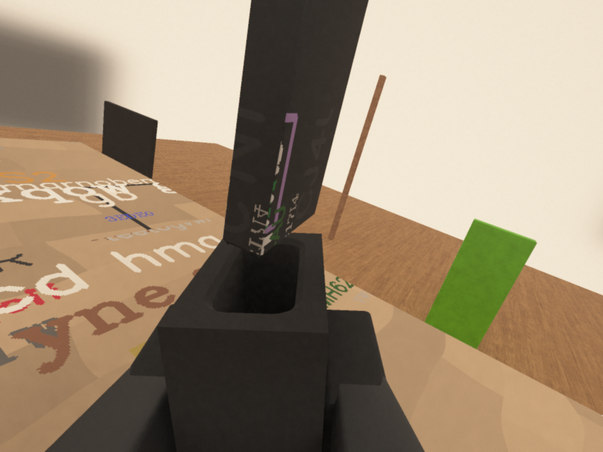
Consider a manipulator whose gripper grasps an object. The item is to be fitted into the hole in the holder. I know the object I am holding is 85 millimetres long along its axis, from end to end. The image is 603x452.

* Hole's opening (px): [263, 266]
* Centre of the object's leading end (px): [274, 228]
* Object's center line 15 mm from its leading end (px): [294, 126]
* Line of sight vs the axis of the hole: 63 degrees
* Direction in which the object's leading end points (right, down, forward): [-0.21, 0.88, 0.42]
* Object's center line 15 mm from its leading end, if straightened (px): [273, 122]
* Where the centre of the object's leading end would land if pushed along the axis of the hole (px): [275, 272]
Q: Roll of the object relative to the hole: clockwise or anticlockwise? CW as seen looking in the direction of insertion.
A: Clockwise
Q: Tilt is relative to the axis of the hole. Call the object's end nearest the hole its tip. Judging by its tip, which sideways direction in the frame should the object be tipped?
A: Right
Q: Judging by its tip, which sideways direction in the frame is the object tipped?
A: Left
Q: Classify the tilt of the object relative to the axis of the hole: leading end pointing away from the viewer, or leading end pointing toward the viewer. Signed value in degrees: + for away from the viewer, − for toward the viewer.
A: 7
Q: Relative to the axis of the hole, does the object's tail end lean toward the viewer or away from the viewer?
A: Toward
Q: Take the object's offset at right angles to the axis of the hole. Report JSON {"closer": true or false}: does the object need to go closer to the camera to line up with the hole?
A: {"closer": false}
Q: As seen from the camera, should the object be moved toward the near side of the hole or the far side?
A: far
